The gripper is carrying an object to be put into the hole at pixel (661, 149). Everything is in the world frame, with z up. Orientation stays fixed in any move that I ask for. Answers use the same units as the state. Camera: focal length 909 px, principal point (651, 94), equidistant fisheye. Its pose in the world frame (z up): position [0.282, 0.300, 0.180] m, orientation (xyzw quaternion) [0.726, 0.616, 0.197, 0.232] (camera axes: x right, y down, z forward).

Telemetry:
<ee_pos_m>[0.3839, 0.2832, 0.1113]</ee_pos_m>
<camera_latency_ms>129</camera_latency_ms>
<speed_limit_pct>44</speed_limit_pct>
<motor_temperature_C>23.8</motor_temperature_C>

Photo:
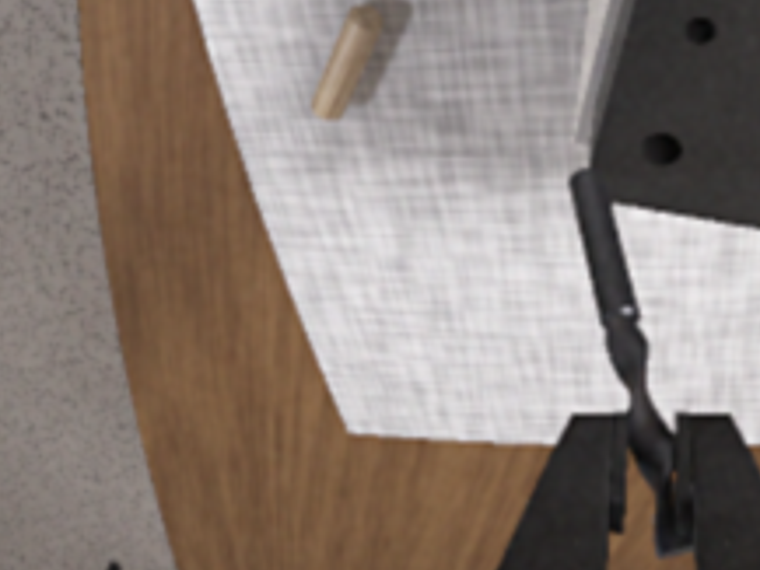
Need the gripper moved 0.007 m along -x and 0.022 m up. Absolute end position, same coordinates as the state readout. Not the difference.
[0.3769, 0.2832, 0.1333]
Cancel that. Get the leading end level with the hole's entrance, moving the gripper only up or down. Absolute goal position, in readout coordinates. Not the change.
[0.3839, 0.2832, 0.1083]
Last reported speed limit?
44%
